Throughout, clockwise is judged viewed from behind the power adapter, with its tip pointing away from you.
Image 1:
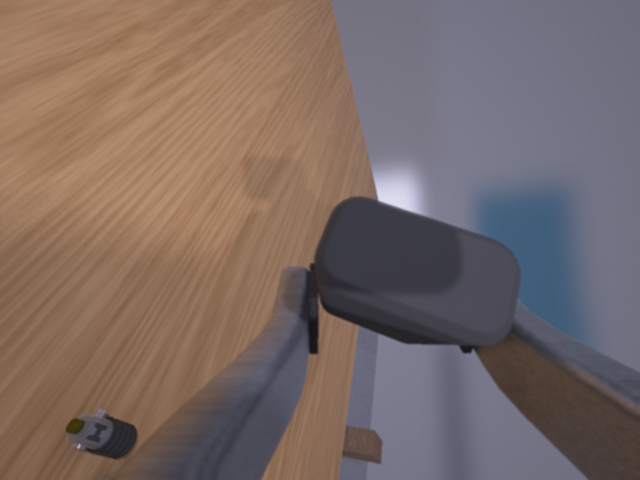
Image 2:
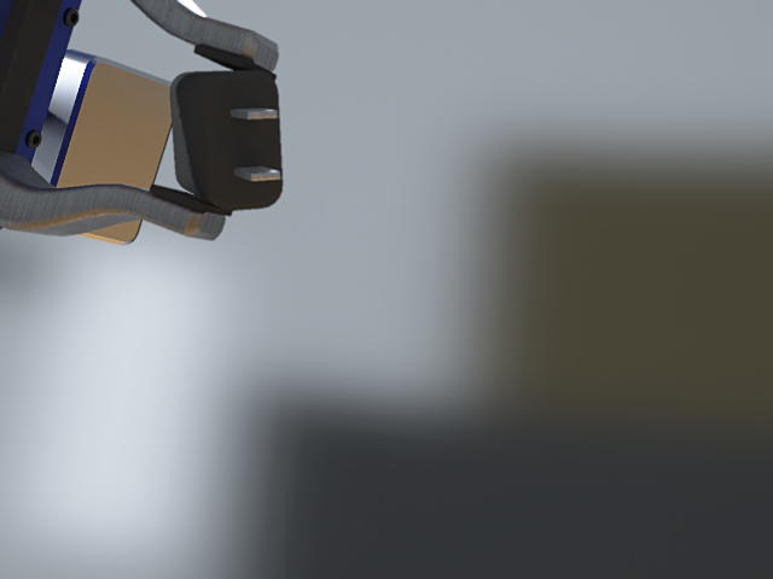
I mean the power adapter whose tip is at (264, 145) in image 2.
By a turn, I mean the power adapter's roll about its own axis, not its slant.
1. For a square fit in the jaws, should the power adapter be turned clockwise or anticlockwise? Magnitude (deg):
anticlockwise, 21 degrees
